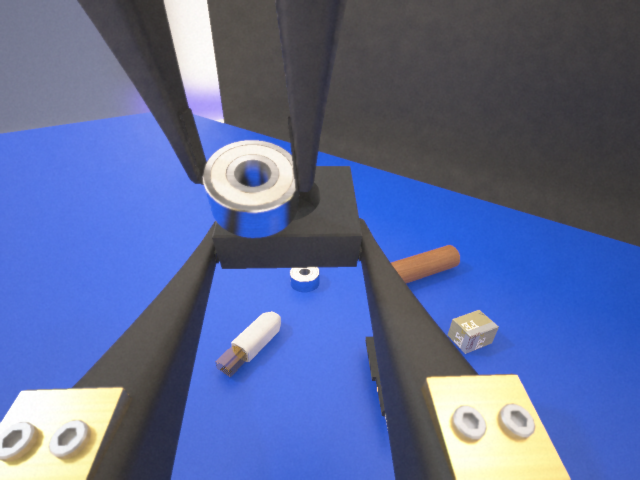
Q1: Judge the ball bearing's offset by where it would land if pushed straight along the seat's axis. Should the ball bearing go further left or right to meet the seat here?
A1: right
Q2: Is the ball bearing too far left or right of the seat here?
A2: left
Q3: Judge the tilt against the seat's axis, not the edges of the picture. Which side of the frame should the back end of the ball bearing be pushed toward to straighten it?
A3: Left
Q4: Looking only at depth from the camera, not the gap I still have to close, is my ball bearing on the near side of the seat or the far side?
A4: It's on the near side.
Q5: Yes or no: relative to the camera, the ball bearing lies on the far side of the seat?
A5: No
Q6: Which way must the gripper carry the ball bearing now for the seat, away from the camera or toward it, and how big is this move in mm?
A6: Away from the camera, 14 mm.
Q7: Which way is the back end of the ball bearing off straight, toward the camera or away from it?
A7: Toward the camera, by 10°.
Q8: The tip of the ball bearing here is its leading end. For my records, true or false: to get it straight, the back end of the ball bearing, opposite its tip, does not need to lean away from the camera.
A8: False
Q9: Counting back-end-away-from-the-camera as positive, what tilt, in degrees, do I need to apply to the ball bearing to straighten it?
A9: 10 degrees
